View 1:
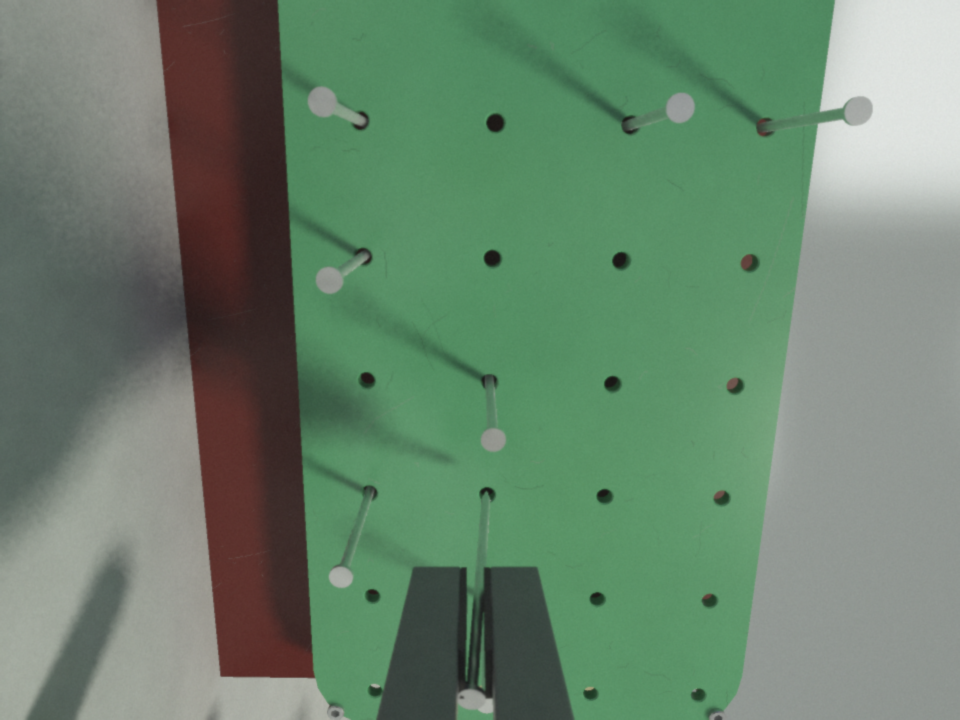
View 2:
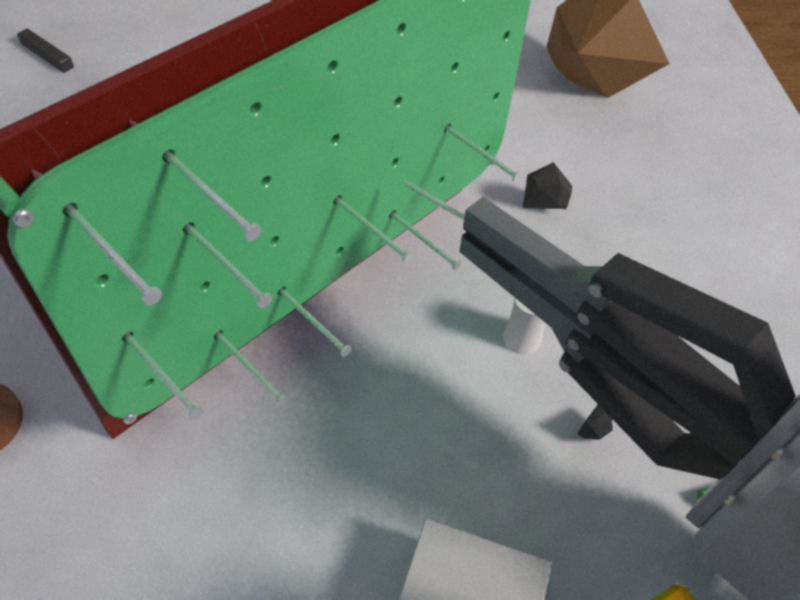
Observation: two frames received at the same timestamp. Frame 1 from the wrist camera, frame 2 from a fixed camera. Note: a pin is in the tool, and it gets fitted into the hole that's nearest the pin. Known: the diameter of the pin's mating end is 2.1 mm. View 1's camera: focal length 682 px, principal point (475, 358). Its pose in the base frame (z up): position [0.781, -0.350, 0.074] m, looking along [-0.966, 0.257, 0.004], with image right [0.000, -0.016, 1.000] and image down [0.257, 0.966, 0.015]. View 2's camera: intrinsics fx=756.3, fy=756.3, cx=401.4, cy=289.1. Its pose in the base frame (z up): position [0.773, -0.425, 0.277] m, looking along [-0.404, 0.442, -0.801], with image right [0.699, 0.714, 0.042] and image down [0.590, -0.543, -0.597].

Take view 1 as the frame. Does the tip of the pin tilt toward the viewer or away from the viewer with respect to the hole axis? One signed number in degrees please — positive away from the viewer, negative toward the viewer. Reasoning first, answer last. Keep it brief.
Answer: Tip at (486, 492)
50 mm back along its center line: (473, 672)
If it were straight, that would be at (491, 630)
The difference has a component of 44.1 px away from the viewer
At about 5.25 px/mm, that's 44.1 / 5.25 = 8.4 mm
Its rear end leans asin(8.4 / 50) = 10° that way, so its tip points toward the viewer
So: -10

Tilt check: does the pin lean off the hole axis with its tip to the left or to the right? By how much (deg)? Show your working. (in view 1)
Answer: Tip at (486, 492)
50 mm back along its center line: (473, 672)
If it were straight, that would be at (491, 630)
The difference has a component of 19.7 px to the left
At about 6.13 px/mm, that's 19.7 / 6.13 = 3.2 mm
Its rear end leans asin(3.2 / 50) = 4° that way, so its tip points to the right
So: 4° right

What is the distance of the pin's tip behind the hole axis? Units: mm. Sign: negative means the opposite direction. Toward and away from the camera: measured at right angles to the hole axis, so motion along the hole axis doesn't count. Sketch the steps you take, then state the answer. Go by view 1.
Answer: View 1: tip at (486, 492), hole at (486, 494)
View 2: tip at (401, 180), hole at (395, 162)
Let g be the gap along the axis, d the offset away from view 1's camera, and s the offset to the right in view 1
s ≈ -0.1 mm
In view 1 it looks -0.6 mm out along the axis: 0.44 g + 0.9 d = -0.6
In view 2 it looks 5.5 mm out along the axis: 0.86 g + 0.28 d - 0.42 s = 5.5
Solving: g = 7.8 mm, d = -4.5 mm
So: -4.5
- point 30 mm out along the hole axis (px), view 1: (489, 561)
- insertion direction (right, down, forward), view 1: [0.00, -0.26, 0.97]
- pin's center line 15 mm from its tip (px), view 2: (434, 200)
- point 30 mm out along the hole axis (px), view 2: (452, 206)
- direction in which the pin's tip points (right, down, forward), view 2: [-0.81, -0.52, 0.28]
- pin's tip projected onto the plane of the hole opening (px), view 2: (386, 169)
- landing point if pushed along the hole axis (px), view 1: (485, 477)

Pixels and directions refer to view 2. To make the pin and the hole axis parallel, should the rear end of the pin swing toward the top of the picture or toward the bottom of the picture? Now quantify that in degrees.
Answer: 6° down

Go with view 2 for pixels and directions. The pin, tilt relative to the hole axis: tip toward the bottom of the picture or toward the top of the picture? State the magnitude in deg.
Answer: 6° down

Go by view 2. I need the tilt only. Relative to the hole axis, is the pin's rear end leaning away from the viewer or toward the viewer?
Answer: away

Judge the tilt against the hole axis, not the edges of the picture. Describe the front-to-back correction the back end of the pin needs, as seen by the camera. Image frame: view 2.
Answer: Leaning toward the camera
